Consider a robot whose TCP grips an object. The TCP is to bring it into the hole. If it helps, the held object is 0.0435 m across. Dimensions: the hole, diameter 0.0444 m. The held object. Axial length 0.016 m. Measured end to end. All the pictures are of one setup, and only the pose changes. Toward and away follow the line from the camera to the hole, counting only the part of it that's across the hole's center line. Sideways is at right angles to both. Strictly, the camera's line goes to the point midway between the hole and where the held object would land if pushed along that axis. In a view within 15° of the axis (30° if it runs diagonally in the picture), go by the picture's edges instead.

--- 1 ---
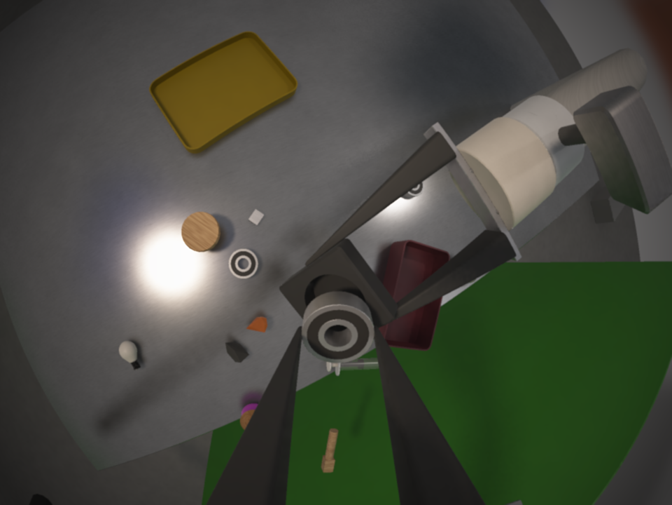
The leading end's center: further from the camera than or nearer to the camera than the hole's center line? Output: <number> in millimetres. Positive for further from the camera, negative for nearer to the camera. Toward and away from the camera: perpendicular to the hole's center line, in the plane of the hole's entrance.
1.5
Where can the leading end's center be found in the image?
[337, 321]

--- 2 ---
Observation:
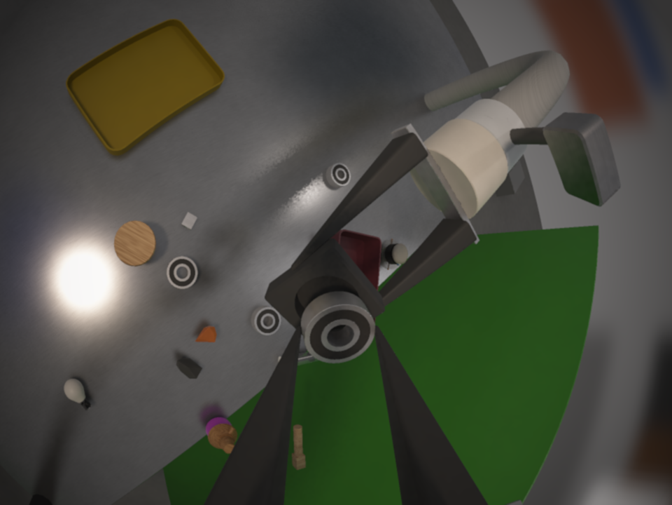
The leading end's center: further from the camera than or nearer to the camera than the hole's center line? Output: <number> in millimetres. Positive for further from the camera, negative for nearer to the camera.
3.3
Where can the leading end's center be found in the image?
[334, 321]

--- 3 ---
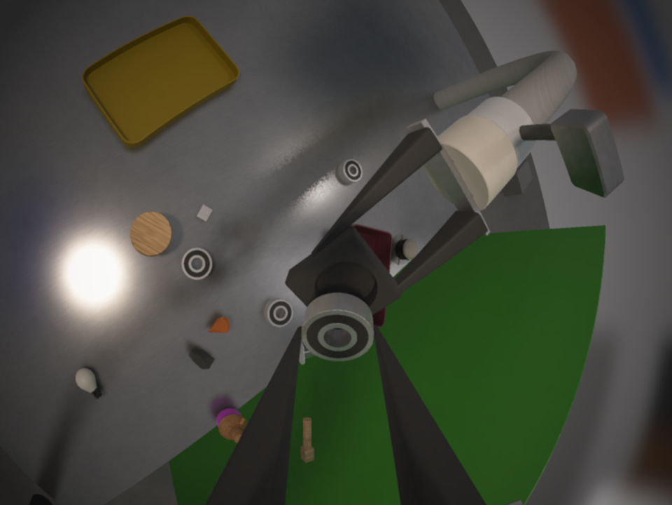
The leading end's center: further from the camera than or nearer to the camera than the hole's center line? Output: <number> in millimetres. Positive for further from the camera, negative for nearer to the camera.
7.1
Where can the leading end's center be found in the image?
[338, 320]

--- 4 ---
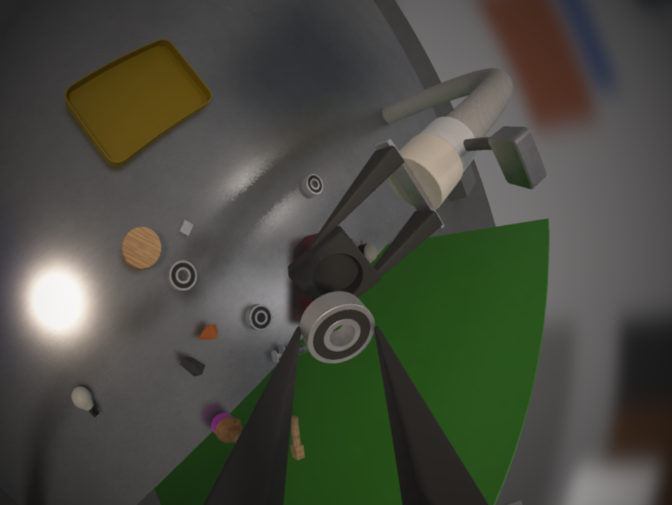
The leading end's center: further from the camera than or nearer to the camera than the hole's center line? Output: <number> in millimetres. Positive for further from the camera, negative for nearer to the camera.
-9.2
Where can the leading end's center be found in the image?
[332, 321]

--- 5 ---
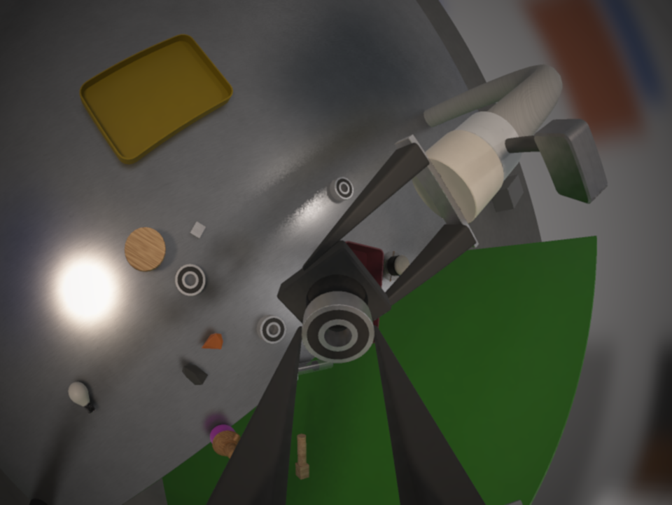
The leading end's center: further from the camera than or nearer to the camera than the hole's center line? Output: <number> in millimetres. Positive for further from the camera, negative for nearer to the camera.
0.0
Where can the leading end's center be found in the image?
[337, 321]

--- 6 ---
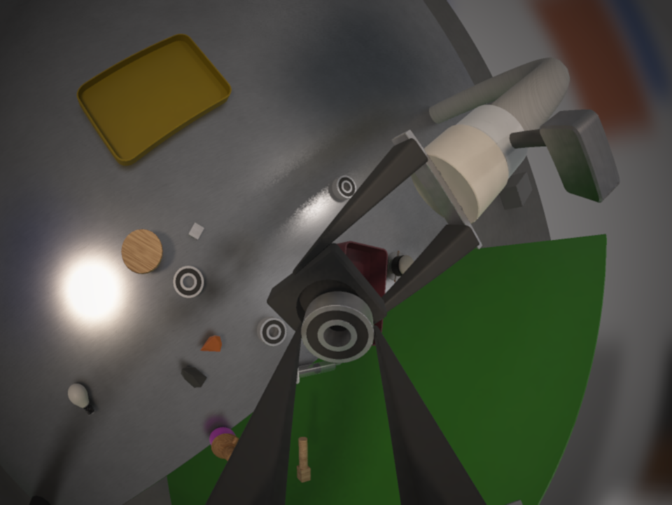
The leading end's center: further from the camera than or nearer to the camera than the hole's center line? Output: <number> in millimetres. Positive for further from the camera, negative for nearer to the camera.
1.2
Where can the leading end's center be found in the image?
[338, 321]

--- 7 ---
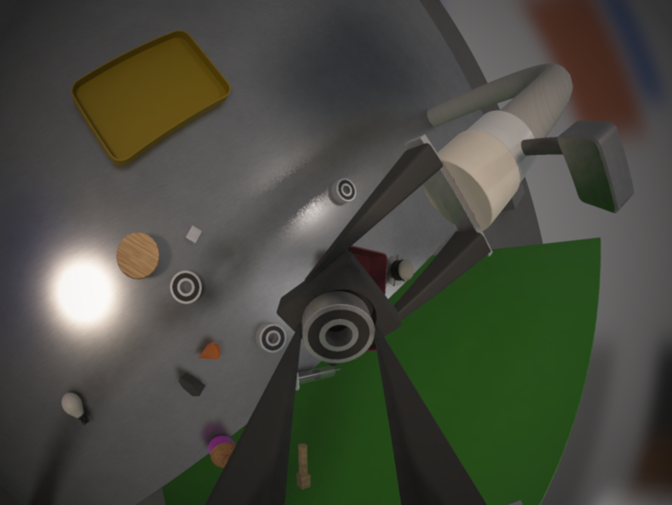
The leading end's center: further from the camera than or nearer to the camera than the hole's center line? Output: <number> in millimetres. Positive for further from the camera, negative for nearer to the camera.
-0.4
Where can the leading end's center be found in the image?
[336, 321]

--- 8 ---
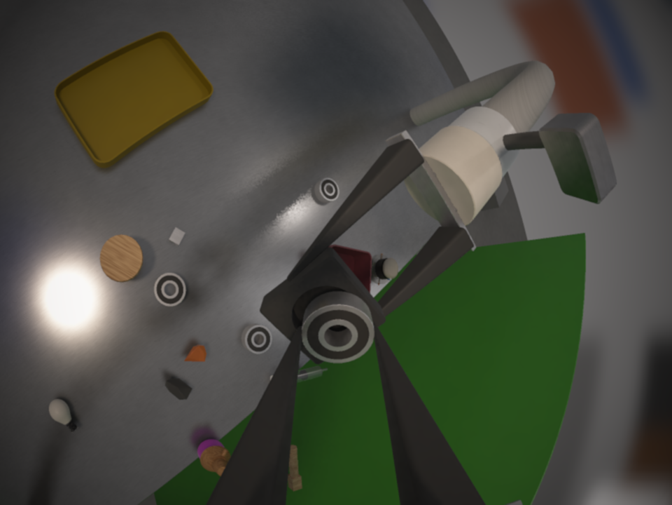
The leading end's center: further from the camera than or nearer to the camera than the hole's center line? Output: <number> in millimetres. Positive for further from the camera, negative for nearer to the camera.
2.7
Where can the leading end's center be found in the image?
[337, 321]
